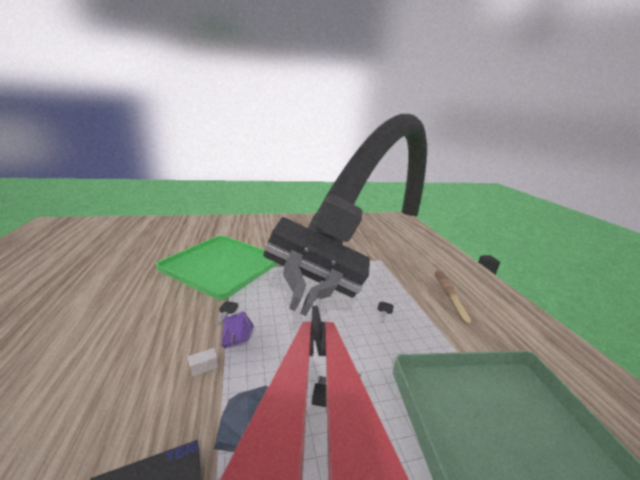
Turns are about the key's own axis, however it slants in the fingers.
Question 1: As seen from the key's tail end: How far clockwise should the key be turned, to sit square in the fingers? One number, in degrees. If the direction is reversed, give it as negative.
+12

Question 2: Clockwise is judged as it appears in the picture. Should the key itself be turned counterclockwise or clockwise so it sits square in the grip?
Clockwise
